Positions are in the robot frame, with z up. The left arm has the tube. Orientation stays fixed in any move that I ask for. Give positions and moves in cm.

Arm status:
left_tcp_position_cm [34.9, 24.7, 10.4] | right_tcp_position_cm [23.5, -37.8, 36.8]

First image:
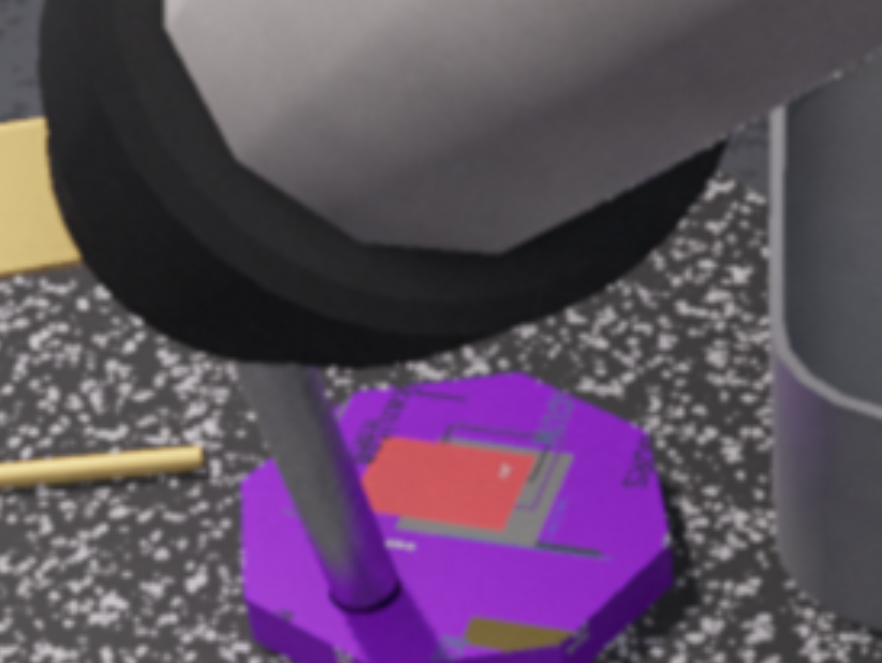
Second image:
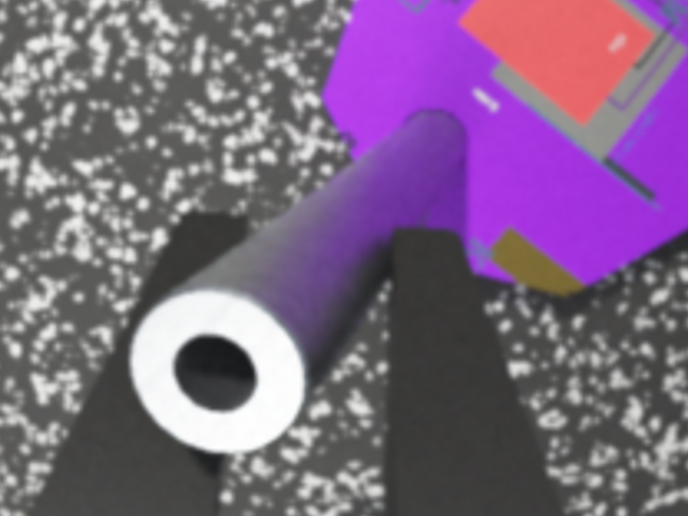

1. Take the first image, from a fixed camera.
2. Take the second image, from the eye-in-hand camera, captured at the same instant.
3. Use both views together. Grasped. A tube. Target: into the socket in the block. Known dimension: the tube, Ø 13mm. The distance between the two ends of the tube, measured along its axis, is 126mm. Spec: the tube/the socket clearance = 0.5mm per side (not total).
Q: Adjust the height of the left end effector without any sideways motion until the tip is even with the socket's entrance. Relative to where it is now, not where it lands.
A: [0.0, 0.0, -0.2]
